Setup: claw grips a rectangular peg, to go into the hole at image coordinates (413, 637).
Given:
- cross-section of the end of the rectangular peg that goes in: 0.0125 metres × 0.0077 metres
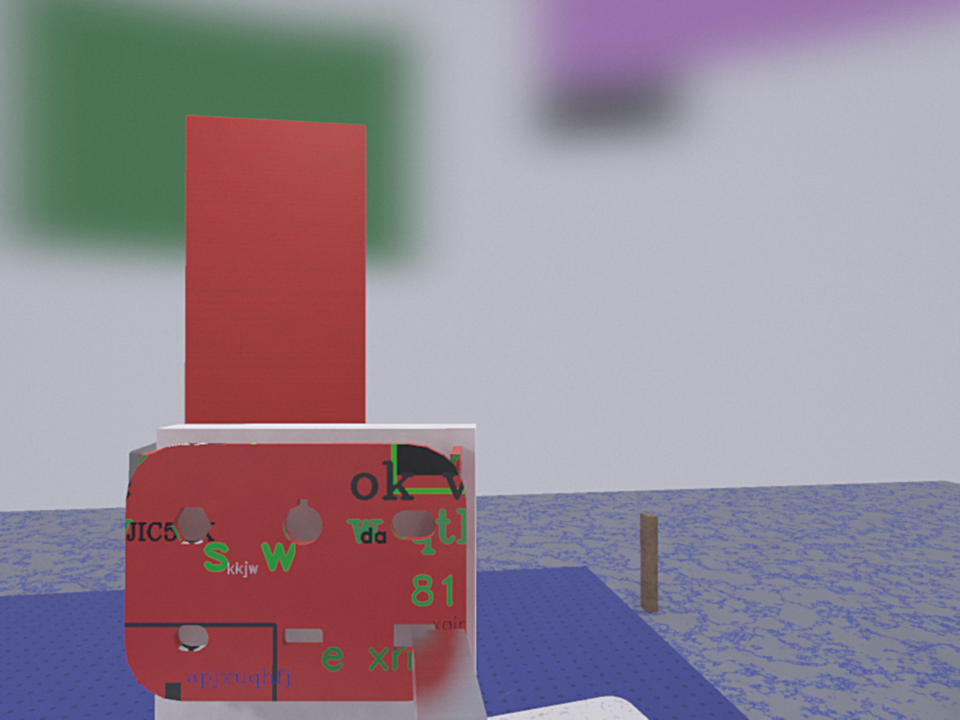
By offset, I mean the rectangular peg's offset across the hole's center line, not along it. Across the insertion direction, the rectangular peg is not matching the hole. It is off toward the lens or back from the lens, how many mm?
Toward the lens, 16 mm.

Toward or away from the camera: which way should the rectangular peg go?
Away from the camera

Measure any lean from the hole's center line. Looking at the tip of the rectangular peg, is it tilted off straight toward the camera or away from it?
Away

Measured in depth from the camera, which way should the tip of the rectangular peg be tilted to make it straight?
Toward the camera

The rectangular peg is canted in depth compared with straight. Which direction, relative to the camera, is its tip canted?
Away from the camera

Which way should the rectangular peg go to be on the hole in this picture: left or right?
left

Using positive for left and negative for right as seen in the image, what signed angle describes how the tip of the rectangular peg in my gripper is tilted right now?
7°
